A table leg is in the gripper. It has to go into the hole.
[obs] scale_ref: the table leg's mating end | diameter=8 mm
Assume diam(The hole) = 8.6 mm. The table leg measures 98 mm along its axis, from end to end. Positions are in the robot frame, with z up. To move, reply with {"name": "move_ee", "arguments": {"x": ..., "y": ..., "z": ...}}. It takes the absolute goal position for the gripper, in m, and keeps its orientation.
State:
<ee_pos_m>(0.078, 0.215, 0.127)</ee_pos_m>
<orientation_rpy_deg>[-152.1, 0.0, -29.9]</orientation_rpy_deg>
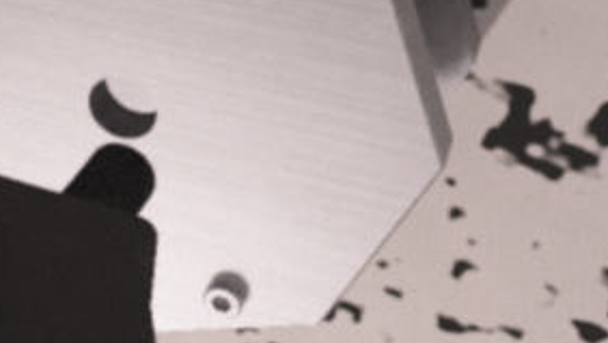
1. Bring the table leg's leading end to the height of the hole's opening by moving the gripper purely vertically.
{"name": "move_ee", "arguments": {"x": 0.078, "y": 0.215, "z": 0.109}}
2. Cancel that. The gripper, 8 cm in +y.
{"name": "move_ee", "arguments": {"x": 0.078, "y": 0.295, "z": 0.127}}
